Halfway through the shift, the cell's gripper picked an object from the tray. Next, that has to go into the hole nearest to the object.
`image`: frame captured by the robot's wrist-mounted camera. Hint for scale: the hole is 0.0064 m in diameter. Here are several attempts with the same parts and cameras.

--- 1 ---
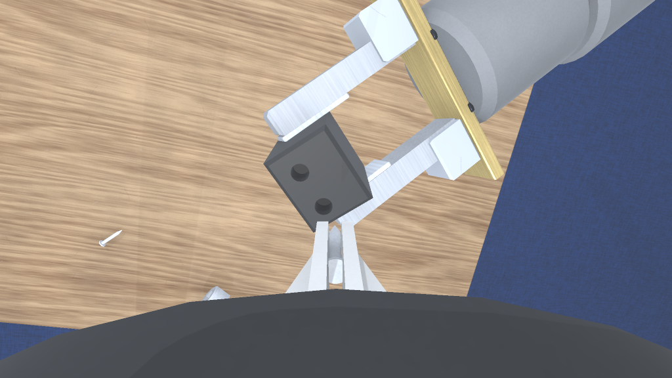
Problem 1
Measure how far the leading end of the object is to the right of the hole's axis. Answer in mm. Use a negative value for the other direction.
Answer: 4
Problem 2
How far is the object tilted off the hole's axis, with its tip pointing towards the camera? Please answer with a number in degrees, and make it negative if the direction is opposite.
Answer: 2
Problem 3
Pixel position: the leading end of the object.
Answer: (334, 226)
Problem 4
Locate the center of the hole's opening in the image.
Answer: (323, 206)
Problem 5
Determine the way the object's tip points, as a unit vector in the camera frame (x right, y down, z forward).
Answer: [-0.01, -0.37, 0.93]

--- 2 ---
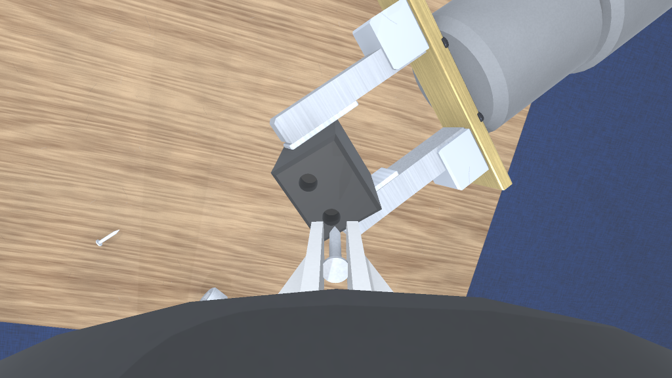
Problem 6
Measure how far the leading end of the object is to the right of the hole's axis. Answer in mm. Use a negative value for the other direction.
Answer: 1
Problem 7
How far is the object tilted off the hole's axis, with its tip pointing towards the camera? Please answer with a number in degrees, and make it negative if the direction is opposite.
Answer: 0
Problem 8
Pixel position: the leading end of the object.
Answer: (334, 227)
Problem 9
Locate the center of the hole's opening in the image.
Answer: (331, 217)
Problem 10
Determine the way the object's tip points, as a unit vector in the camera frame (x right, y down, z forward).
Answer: [-0.01, -0.34, 0.94]
